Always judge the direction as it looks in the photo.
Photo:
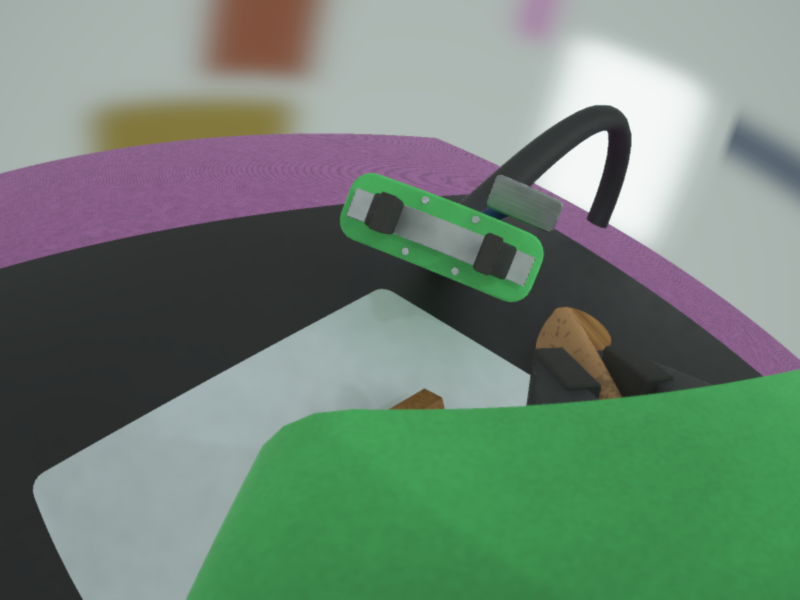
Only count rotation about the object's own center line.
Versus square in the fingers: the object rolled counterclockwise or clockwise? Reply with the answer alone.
clockwise
